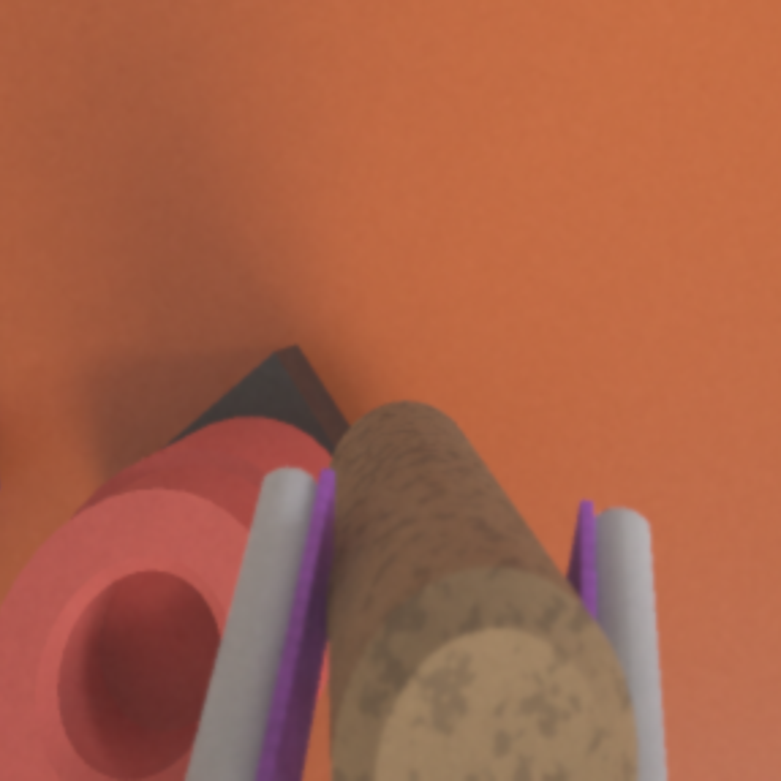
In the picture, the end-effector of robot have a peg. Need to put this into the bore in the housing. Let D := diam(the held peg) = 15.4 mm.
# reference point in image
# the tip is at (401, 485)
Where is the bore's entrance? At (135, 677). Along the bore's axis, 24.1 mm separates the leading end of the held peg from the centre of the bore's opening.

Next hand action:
Swing the peg's back end 9 deg to the left and 2 deg toward the top of the picture, pivoting on its tip. Move the peg 32 mm to the left and 22 mm toward the bottom of the picture. Then push it straight in.
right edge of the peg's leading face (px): (456, 483)
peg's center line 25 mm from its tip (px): (425, 561)
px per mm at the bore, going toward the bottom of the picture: 11.3
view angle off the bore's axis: 22 deg
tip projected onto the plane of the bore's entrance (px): (418, 448)
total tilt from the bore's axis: 10 deg
